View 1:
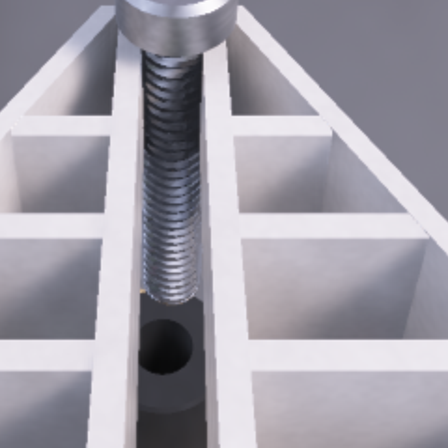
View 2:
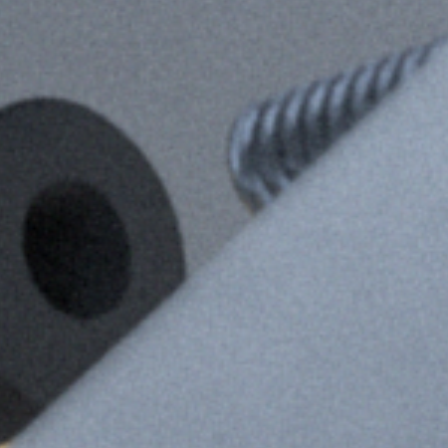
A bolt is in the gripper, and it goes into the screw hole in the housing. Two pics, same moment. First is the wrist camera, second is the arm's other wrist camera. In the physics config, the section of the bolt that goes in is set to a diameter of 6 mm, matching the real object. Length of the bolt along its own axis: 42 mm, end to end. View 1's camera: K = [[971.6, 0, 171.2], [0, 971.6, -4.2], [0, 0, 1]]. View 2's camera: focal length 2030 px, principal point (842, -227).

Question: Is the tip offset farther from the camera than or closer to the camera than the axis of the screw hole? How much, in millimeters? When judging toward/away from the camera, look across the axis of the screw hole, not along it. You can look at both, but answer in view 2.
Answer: Farther, 2 mm
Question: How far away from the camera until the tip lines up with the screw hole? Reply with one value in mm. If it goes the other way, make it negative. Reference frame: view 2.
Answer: -2
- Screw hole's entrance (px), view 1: (162, 346)
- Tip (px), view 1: (171, 280)
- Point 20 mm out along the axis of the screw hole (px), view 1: (162, 233)
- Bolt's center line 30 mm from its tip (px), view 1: (175, 82)
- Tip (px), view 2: (269, 166)
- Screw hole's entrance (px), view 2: (78, 248)
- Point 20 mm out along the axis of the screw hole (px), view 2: (437, 112)
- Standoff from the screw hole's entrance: 10 mm
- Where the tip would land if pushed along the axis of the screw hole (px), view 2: (103, 229)
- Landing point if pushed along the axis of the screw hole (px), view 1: (171, 332)
